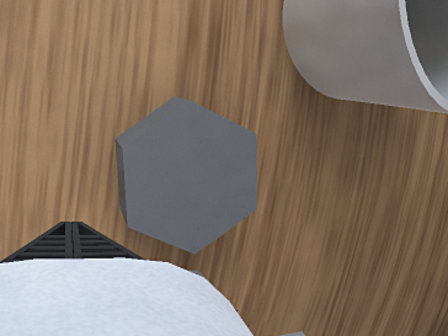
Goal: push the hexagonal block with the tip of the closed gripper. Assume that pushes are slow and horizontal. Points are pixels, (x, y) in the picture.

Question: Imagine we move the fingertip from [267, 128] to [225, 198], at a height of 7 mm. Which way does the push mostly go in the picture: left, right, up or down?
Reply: down

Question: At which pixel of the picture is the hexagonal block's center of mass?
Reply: [185, 173]

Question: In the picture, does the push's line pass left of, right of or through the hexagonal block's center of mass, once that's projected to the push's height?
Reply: Right of it

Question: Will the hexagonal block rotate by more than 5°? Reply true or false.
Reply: true
